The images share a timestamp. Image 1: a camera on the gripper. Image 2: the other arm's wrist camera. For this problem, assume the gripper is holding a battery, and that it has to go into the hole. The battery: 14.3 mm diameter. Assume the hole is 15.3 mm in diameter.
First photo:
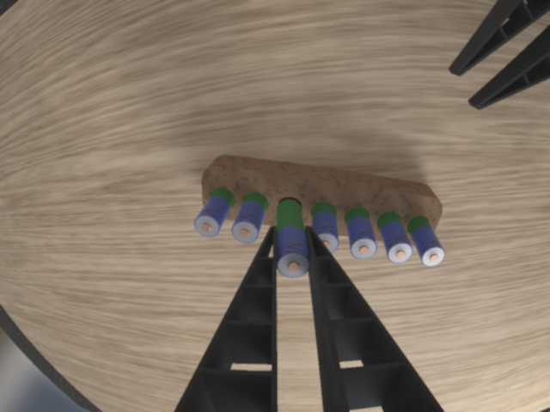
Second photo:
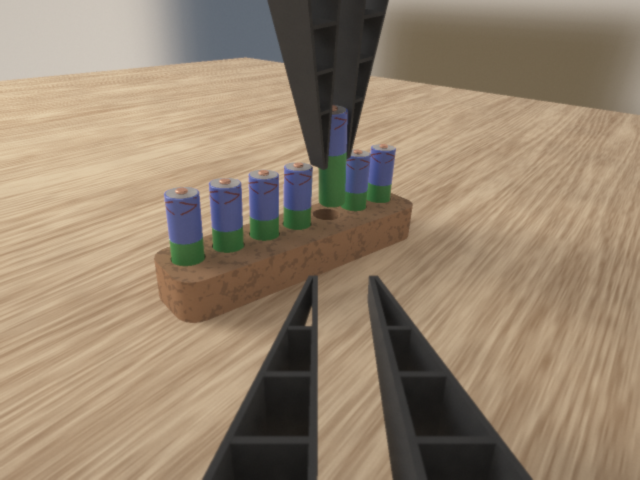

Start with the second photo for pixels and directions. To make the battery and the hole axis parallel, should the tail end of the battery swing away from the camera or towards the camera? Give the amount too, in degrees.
Away, 7°

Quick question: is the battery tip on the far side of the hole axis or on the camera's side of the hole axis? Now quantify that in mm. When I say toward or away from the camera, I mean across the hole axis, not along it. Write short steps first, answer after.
The second photo: tip at [331, 201], hole at [326, 214]
The first photo: tip at [288, 210], hole at [289, 208]
Let g be the gap along the axis, d the offset away from the second photo's camera, and s the offset to the right in the second photo
s ≈ 2.5 mm
In the second photo it looks 7.0 mm out along the axis: 0.91 g + 0.41 d = 7.0
In the first photo it looks -0.4 mm across the axis (right is positive): -0.66 d - 0.75 s = -0.4
Solving: g = 8.7 mm, d = -2.2 mm
Answer: Camera's side, 2.2 mm

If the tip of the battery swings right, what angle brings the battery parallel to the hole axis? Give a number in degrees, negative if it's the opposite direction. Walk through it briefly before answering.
Tip at [331, 201]
50 mm back along its center line: [332, 109]
If it were straight, that would be at [337, 106]
The difference has a component of 5.0 px left
At about 2.08 px/mm, that's 5.0 / 2.08 = 2.4 mm
Its tail end leans asin(2.4 / 50) = 3° that way, so its tip points right
Answer: -3

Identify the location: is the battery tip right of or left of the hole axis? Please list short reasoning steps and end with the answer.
Tip at [331, 201], hole at [326, 214]
Gap along the axis ≈ 8.7 mm
Pushed straight in, it lands at [331, 216]
Its miss has a component of 4.6 px right
Scale that way ≈ 1.83 px/mm
Offset = 4.6 / 1.83 = 2.5 mm
Answer: Right
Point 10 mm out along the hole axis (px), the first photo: [288, 216]
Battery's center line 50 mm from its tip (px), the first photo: [293, 265]
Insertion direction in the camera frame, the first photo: [0.12, -0.48, 0.87]
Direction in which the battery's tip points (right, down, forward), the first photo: [0.00, -0.45, 0.89]
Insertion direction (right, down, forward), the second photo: [-0.04, 0.88, 0.47]
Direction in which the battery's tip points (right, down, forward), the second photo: [0.01, 0.82, 0.57]
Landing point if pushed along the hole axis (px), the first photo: [289, 203]
